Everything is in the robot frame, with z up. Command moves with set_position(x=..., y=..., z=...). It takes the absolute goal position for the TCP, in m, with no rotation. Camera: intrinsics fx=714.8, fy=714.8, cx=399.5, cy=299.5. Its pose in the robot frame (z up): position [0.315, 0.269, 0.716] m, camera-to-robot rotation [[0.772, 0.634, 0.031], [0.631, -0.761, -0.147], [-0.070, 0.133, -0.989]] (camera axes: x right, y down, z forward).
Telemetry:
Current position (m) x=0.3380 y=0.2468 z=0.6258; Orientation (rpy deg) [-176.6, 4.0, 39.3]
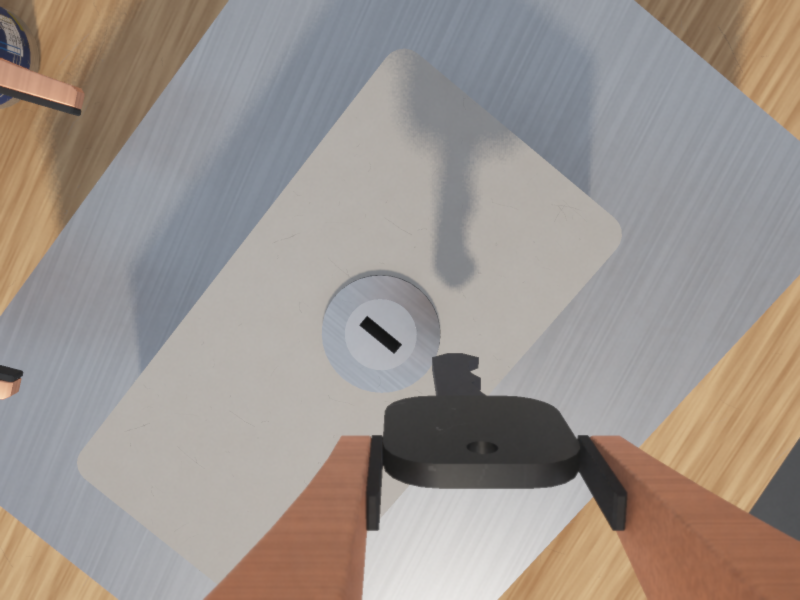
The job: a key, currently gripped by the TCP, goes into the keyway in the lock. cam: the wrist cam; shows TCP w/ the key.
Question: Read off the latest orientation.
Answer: [-176.6, 4.0, 39.3]
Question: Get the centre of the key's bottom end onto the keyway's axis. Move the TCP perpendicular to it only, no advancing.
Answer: set_position(x=0.3248, y=0.2391, z=0.6258)
